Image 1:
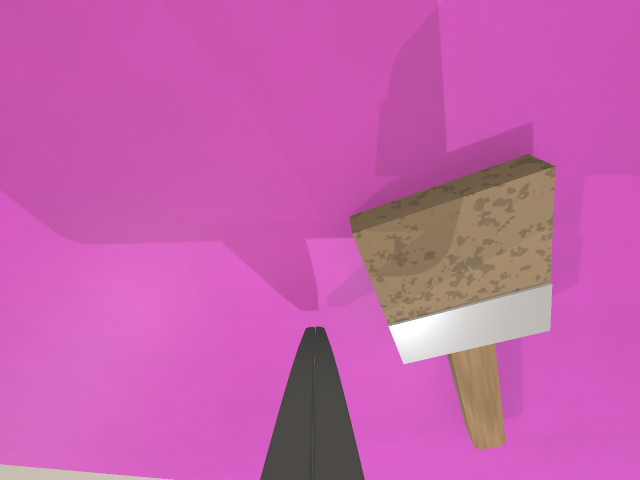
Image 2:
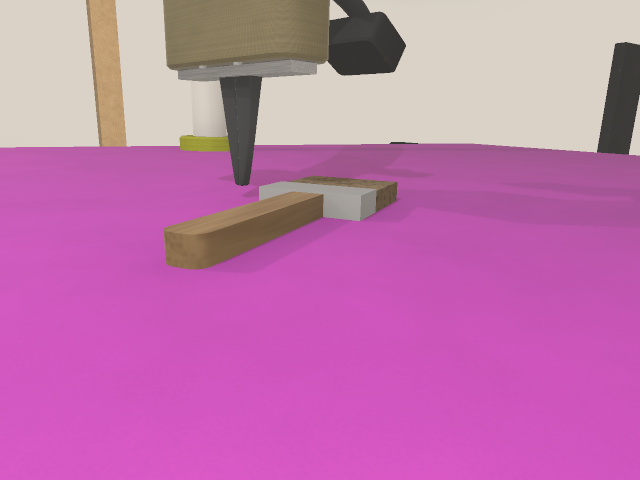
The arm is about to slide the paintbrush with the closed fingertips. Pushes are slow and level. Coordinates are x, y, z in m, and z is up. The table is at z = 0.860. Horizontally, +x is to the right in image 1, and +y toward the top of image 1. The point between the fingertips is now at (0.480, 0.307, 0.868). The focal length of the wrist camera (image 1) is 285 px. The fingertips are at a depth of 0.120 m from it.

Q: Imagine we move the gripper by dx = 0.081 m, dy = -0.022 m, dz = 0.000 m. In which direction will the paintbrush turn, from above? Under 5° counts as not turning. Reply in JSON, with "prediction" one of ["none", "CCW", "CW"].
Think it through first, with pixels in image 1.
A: The push goes from (315, 330) to (490, 362).
In image 1, it goes mostly right.
The center of mass is at (464, 327).
The push's line passes below the center of mass.
Pushing right, below the center of mass, turns it counterclockwise.
Answer: {"prediction": "CCW"}
